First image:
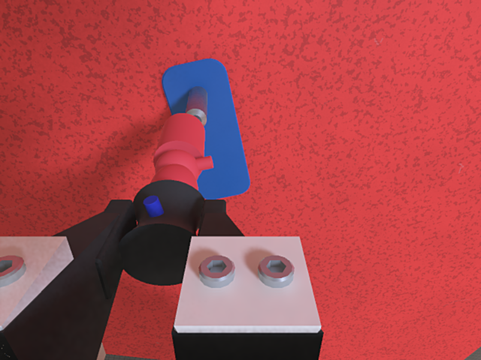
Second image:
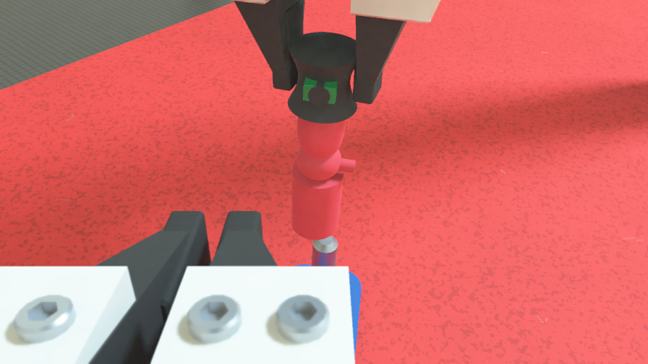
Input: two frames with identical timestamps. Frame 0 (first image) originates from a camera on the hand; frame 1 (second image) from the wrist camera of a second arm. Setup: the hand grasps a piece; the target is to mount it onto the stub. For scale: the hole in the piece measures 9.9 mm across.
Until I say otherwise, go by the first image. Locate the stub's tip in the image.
[195, 121]
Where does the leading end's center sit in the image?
[183, 132]
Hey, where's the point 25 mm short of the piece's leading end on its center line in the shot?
[178, 165]
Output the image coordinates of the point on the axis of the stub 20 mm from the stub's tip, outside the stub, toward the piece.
[192, 143]
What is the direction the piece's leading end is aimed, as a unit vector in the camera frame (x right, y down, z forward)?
[-0.07, -0.55, 0.83]
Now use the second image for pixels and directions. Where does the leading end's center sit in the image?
[314, 222]
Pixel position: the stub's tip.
[325, 239]
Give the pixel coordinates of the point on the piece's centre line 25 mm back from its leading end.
[318, 167]
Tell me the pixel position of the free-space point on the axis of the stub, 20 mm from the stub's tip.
[329, 199]
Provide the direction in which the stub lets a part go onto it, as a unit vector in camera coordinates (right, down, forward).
[-0.06, 0.74, 0.67]
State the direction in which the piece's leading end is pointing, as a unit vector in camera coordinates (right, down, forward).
[-0.06, 0.74, 0.67]
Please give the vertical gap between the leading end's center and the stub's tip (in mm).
8.3
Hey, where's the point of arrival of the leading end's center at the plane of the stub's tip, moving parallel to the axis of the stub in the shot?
[313, 238]
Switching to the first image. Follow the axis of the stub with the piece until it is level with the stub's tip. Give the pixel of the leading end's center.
[185, 124]
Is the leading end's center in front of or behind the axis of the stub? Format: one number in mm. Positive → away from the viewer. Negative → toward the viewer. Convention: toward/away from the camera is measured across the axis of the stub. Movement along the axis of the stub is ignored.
2.0
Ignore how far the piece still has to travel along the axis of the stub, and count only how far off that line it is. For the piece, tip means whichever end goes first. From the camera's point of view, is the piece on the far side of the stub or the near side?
The far side
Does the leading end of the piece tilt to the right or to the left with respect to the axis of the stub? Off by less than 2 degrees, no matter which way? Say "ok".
ok
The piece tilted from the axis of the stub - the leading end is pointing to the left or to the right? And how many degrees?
0 degrees
